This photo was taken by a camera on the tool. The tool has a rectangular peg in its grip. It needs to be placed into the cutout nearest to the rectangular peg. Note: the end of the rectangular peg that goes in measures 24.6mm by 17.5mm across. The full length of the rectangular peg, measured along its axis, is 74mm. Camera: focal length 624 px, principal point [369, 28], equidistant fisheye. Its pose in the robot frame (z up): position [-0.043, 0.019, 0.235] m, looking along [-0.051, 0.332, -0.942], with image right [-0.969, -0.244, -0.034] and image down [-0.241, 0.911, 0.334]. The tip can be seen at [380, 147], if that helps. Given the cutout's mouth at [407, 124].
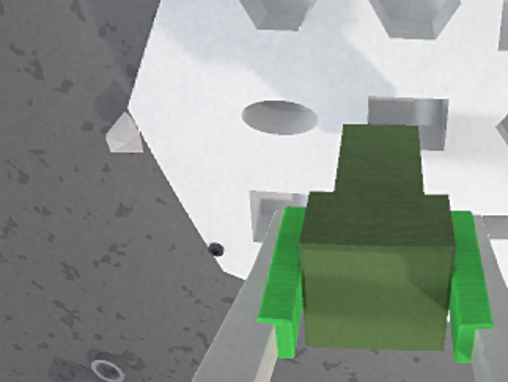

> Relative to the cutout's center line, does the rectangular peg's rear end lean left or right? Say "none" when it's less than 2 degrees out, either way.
none

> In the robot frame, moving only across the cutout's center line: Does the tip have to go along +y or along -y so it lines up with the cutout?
-y

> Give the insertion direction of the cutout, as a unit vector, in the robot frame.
[0.00, 0.00, -1.00]

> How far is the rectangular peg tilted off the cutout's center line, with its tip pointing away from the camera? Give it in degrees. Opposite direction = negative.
1

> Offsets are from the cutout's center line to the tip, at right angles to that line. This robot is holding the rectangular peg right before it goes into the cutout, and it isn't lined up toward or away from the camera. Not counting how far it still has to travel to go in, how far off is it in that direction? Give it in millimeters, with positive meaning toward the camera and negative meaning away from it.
-2.4 mm

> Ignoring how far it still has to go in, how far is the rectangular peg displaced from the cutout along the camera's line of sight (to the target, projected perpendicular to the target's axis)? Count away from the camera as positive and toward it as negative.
+2.4 mm

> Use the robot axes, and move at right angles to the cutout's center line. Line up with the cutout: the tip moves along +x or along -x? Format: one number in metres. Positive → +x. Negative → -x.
-0.0082

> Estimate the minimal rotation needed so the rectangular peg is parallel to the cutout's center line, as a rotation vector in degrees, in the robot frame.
[-1, 0, 0]
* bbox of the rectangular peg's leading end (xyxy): [343, 123, 418, 170]
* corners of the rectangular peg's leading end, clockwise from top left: [343, 123], [418, 125], [415, 170], [343, 169]
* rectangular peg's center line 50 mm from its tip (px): [377, 241]
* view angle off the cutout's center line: 28 degrees
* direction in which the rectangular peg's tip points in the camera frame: [0.03, -0.32, 0.95]
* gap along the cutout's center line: 0.0121 m
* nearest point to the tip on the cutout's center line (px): [407, 141]
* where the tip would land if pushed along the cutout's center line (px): [380, 130]
